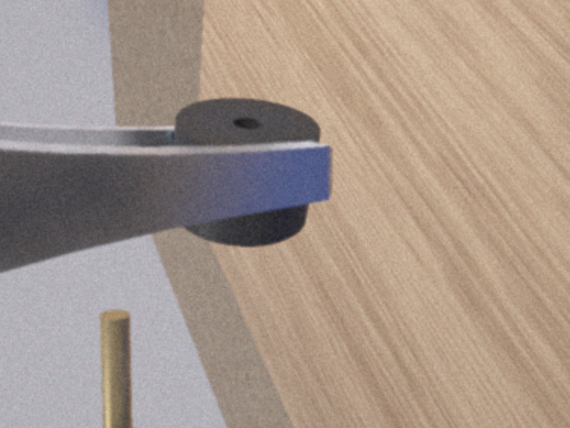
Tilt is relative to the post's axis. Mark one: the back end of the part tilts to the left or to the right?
right

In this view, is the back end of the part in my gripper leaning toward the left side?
No

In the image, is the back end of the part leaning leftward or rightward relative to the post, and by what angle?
Rightward, 3.4°

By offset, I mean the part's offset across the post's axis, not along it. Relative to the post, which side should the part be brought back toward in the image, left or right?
Left

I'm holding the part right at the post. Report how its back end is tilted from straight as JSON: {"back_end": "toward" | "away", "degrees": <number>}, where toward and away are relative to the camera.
{"back_end": "toward", "degrees": 17.6}

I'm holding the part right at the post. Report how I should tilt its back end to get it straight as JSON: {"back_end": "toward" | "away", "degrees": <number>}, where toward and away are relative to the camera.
{"back_end": "away", "degrees": 17.6}

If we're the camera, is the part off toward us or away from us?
away from us

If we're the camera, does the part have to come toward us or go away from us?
toward us

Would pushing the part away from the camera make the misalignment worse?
Yes
